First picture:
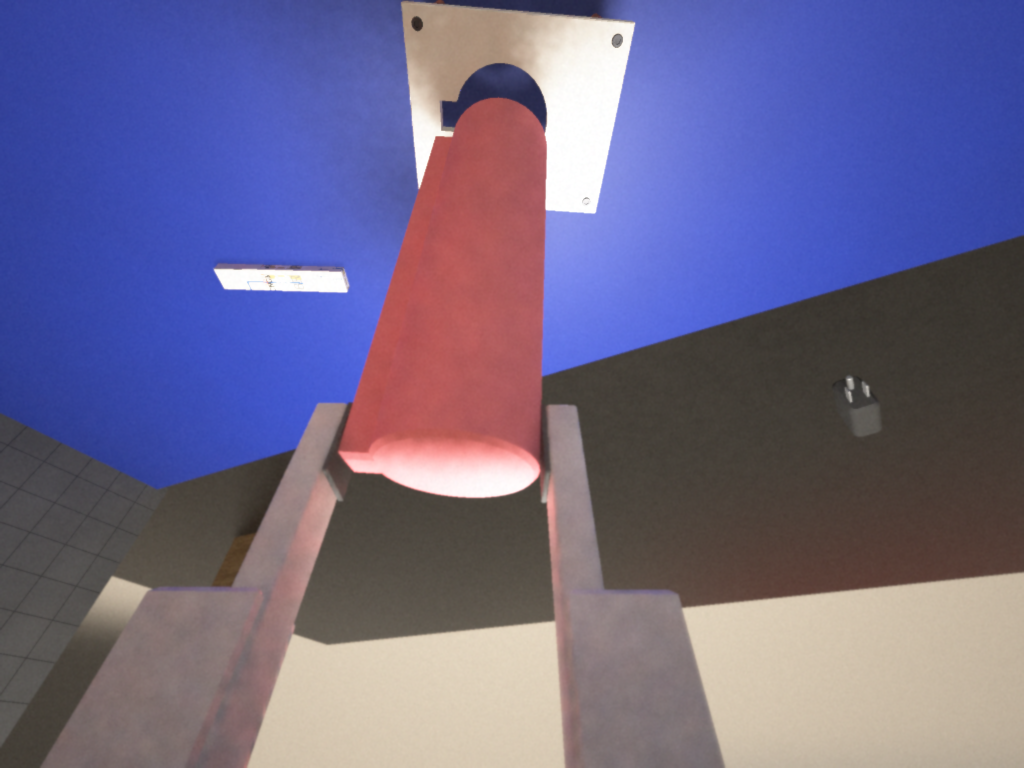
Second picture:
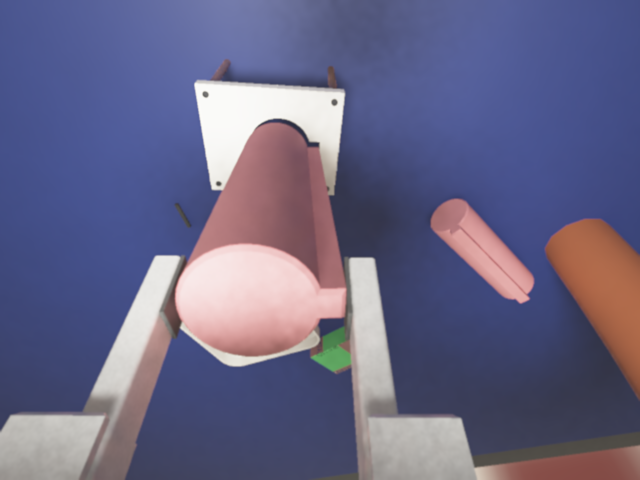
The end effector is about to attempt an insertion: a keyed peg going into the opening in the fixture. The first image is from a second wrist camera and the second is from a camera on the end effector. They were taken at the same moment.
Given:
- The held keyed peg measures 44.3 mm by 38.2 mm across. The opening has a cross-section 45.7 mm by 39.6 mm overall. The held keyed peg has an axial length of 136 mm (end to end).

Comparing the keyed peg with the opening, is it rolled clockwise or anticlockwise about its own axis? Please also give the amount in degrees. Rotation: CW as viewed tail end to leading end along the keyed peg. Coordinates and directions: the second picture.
Anticlockwise, 3°
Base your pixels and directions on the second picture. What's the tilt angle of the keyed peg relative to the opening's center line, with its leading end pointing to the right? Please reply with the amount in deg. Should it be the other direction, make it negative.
0
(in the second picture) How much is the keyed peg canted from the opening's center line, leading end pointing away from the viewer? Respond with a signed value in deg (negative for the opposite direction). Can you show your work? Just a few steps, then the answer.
If it were straight, the keyed peg would be seen about 28° from end-on
It's seen about 17° from end-on
Its tail end leans 28 - 17 = 11° toward the viewer, so its leading end points away from the viewer
=> 11
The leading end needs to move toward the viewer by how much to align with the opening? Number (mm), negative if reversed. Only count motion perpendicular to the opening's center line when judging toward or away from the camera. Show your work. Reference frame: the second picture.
The second picture: leading end at (276, 155), opening at (279, 147)
The first picture: leading end at (499, 149), opening at (501, 120)
Let g be the gap along the axis, d the offset away from the second picture's camera, and s the offset to the right in the second picture
s ≈ -1.2 mm
In the second picture it looks 4.7 mm out along the axis: 0.45 g + 0.89 d = 4.7
In the first picture it looks 9.8 mm out along the axis: 0.24 g - 0.97 d - 0.09 s = 9.8
Solving: g = 20.3 mm, d = -5.0 mm
=> -5.0
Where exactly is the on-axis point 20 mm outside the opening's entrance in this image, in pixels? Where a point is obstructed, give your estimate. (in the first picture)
(499, 135)
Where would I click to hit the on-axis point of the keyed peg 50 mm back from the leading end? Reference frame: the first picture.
(488, 228)
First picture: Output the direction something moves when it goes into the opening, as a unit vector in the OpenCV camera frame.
[0.01, -0.72, 0.69]
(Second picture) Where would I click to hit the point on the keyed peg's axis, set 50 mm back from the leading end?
(271, 186)
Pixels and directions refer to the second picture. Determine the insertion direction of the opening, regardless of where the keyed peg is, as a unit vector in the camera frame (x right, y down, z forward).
[-0.01, -0.66, 0.75]
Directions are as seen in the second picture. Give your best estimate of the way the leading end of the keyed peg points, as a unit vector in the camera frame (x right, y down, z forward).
[-0.06, -0.50, 0.86]
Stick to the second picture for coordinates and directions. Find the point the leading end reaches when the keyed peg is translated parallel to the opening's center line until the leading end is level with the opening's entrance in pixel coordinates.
(279, 140)
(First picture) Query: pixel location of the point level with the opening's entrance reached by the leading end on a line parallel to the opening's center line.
(501, 134)
